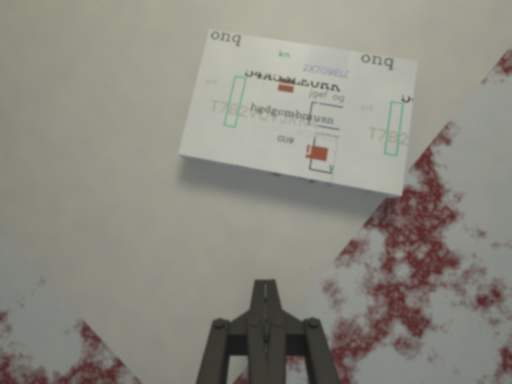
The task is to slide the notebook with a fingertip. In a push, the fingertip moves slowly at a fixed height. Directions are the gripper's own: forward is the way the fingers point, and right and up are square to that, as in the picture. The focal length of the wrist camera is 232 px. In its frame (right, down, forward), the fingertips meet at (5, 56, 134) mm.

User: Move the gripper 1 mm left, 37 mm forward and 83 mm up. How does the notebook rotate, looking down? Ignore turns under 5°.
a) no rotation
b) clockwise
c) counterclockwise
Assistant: b

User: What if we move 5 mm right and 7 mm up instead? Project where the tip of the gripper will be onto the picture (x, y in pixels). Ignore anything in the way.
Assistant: (273, 278)

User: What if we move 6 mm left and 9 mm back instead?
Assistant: (254, 300)
